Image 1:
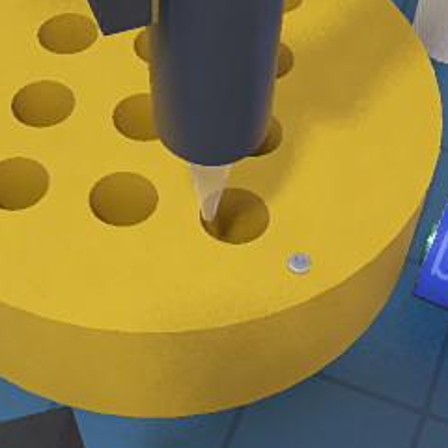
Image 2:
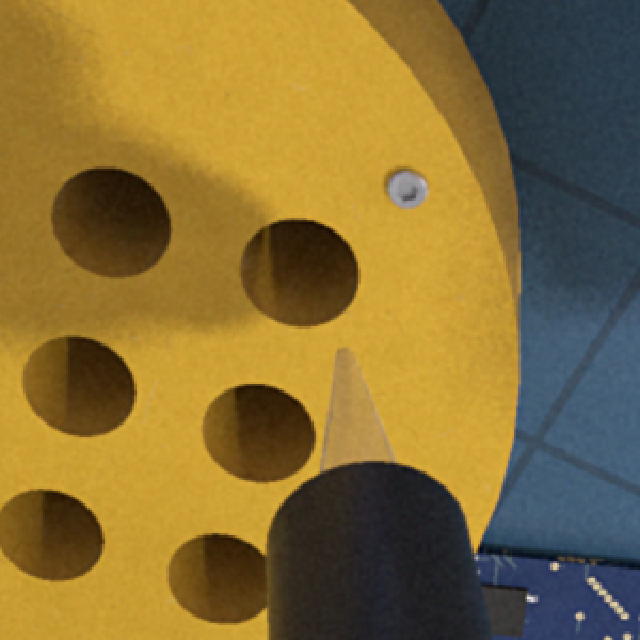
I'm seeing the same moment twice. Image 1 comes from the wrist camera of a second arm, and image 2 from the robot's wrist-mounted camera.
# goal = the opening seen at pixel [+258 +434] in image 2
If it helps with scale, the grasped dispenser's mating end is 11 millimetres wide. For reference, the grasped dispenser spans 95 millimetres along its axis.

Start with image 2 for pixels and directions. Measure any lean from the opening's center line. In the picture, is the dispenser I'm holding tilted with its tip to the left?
Yes
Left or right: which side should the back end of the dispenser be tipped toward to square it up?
Left
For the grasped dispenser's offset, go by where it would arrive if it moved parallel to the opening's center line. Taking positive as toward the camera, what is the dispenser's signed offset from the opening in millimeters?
+18.9 mm
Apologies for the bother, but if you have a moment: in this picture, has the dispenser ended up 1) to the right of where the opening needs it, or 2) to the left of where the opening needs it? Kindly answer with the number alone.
1
